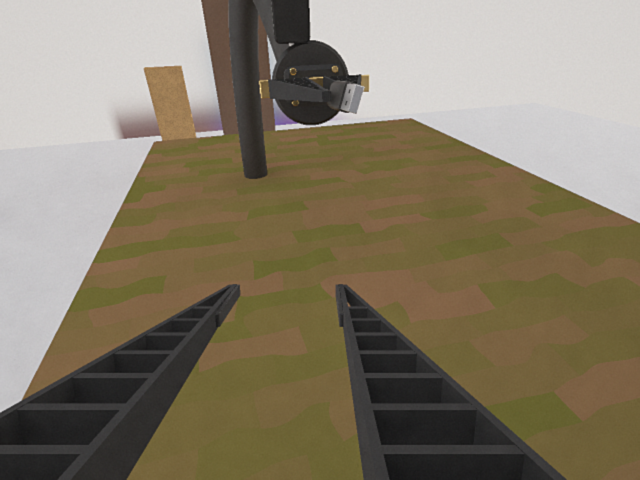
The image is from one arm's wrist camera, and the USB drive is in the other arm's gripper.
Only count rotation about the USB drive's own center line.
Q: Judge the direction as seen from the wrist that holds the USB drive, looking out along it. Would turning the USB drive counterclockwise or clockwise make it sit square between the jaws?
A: clockwise
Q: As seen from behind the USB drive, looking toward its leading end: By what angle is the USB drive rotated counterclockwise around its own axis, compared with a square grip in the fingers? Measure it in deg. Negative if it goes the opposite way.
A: 19
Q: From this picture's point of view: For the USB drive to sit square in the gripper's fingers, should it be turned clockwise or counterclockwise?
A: counterclockwise
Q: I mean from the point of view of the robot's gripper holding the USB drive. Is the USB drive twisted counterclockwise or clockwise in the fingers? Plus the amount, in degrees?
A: counterclockwise, 19 degrees
